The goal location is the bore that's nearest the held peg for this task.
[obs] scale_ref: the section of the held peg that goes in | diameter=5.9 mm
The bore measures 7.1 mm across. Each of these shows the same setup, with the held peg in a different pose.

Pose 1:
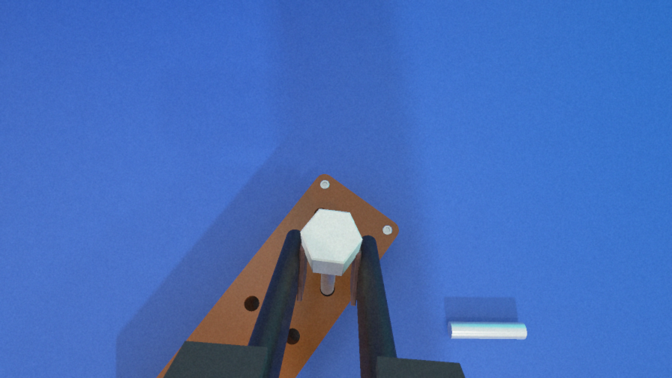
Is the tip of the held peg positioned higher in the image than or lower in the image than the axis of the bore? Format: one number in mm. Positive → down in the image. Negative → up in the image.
0.0
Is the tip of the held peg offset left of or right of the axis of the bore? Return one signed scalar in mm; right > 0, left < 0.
0.0
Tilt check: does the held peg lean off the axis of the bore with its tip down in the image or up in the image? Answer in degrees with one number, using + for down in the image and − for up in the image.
9
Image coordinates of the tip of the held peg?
(327, 288)
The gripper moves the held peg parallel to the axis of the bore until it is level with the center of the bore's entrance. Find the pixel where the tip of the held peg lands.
(327, 288)
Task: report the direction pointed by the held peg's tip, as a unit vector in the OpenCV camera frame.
[-0.04, 0.42, 0.91]

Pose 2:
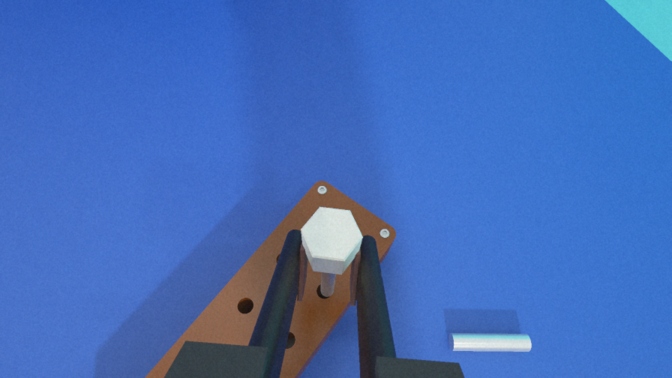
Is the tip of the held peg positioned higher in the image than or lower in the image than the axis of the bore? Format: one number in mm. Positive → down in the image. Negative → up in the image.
0.2
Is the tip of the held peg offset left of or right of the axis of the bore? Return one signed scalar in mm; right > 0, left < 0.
1.3
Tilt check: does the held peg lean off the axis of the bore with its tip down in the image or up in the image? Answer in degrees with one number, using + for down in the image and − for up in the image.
0
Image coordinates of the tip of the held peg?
(327, 290)
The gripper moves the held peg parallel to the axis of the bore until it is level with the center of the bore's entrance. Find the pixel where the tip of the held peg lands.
(327, 291)
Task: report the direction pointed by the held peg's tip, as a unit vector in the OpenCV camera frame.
[-0.04, 0.44, 0.90]

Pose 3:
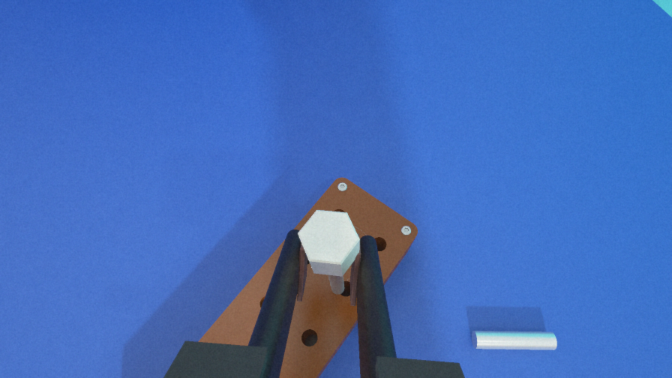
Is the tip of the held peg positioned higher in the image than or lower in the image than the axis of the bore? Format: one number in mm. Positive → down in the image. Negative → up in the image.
-0.2
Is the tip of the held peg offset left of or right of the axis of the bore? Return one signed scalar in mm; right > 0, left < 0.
-3.7
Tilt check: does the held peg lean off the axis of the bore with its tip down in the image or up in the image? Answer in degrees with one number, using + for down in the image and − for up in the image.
0
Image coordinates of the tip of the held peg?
(337, 287)
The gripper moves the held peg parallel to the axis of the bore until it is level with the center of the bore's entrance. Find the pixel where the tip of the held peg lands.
(337, 288)
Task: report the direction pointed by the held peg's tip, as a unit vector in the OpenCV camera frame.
[0.04, 0.42, 0.91]

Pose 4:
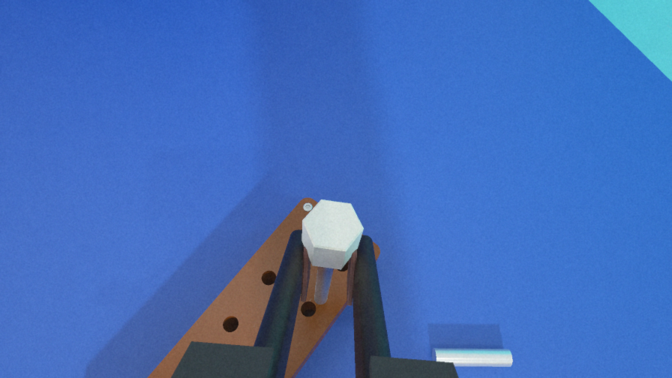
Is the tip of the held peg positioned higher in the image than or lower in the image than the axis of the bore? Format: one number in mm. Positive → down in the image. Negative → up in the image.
-3.3
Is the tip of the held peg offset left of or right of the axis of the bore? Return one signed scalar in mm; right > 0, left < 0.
5.6
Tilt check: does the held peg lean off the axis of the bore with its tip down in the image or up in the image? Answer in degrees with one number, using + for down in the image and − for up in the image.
6
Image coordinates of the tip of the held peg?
(320, 298)
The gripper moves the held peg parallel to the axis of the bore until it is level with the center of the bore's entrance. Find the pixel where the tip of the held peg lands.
(320, 302)
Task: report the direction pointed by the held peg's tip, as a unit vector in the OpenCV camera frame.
[-0.08, 0.52, 0.85]

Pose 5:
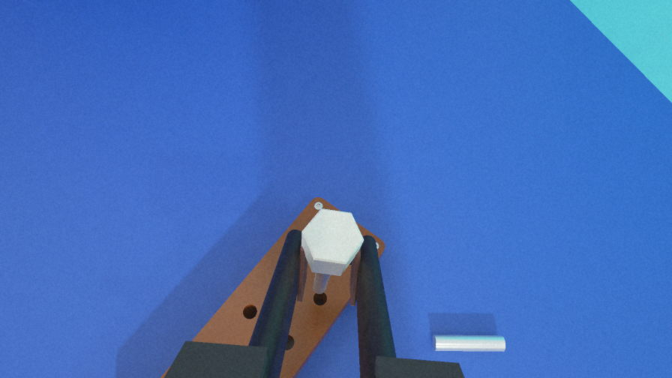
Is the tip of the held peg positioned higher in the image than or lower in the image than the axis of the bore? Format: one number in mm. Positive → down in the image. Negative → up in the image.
0.0
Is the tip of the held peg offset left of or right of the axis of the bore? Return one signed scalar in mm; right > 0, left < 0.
-0.4
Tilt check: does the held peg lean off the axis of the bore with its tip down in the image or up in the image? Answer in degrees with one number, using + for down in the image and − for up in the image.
0
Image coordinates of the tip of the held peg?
(319, 287)
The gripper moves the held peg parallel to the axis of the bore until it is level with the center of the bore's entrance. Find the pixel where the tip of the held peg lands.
(319, 298)
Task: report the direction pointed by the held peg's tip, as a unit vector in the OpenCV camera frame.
[-0.09, 0.42, 0.90]

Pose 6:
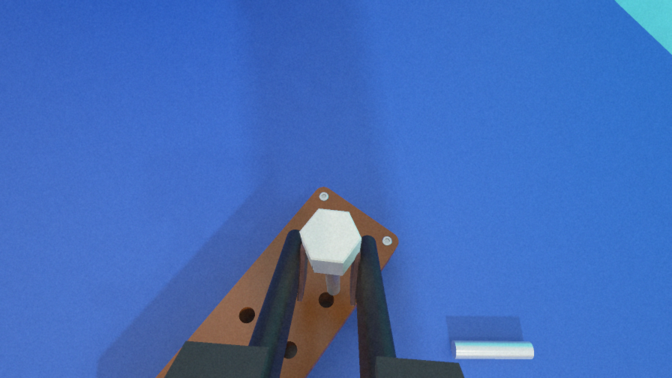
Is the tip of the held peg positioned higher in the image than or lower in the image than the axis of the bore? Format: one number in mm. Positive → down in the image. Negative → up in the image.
-4.5
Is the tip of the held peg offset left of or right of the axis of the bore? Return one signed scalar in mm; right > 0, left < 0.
3.2
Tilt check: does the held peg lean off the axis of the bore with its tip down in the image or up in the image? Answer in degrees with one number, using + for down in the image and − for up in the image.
0
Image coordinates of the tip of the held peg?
(333, 288)
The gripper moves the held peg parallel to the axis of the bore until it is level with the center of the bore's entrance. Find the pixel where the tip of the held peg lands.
(333, 290)
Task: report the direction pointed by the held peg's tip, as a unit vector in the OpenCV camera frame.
[0.01, 0.43, 0.90]

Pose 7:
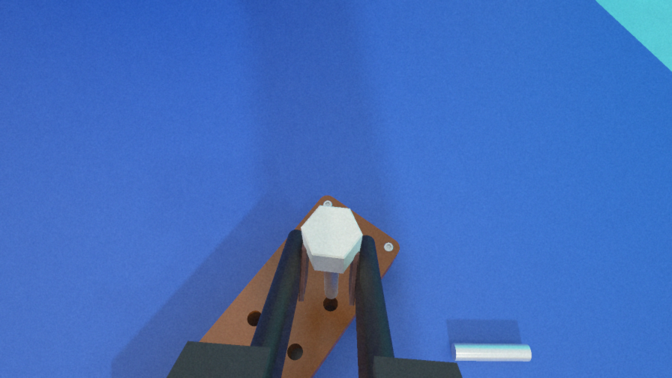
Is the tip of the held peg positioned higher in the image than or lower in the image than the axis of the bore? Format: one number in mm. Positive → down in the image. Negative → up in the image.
-2.8
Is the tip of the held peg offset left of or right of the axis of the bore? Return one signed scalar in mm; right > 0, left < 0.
0.1
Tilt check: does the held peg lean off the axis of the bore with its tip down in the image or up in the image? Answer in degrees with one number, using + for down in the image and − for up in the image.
2
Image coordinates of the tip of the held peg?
(331, 292)
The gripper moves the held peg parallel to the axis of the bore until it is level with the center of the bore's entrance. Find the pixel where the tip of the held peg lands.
(330, 297)
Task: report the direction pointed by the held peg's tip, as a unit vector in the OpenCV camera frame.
[-0.01, 0.46, 0.89]

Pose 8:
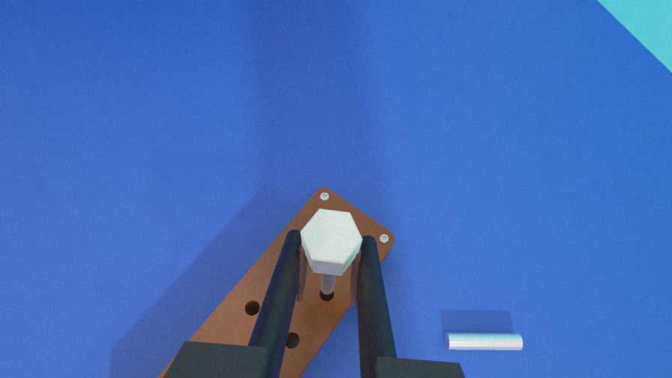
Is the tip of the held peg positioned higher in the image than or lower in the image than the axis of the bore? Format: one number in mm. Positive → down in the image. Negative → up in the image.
0.0
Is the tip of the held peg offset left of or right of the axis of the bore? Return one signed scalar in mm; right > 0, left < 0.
0.0
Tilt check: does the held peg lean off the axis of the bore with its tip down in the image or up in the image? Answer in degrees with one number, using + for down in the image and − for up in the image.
0
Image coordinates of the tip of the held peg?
(327, 288)
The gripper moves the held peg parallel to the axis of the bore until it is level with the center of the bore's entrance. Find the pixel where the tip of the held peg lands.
(326, 293)
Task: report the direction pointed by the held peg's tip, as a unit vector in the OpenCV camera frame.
[-0.04, 0.42, 0.91]
